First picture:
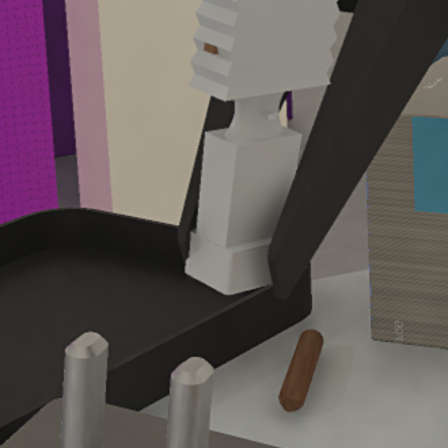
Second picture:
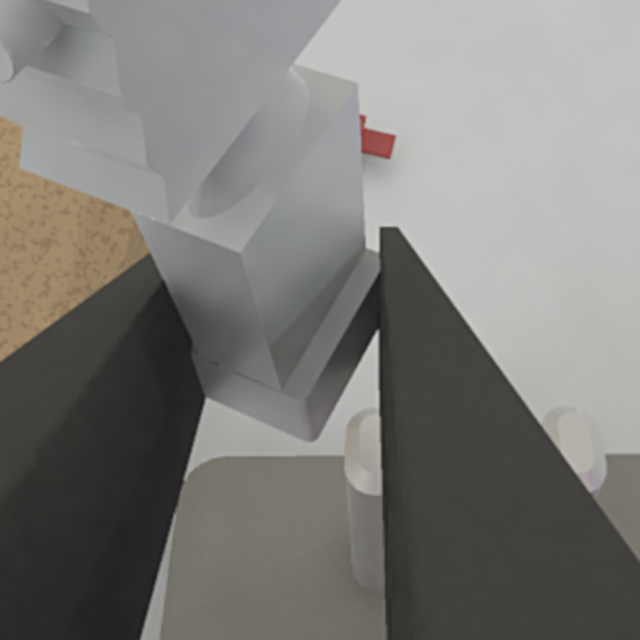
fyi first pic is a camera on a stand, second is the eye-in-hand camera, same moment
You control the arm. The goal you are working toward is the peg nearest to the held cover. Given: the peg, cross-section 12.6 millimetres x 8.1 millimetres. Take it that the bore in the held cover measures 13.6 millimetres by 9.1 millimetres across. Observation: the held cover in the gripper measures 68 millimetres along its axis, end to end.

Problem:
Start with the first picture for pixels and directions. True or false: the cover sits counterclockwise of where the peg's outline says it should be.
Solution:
False.
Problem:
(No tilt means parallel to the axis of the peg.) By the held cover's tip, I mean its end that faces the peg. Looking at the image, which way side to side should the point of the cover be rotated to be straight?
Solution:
Right
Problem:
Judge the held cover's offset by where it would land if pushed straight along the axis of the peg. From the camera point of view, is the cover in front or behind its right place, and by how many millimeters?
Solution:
In front, 3 mm
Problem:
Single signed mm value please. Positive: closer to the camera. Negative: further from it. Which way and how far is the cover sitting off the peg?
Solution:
3
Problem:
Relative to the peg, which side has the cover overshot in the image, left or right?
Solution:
Right
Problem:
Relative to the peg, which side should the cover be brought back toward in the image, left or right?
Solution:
Left
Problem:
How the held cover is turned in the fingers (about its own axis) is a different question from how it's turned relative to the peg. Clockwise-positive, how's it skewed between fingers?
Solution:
+26°
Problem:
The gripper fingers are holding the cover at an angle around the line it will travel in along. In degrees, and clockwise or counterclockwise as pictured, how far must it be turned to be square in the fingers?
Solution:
26 degrees, counterclockwise
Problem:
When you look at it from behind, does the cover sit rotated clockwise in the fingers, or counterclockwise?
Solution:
clockwise
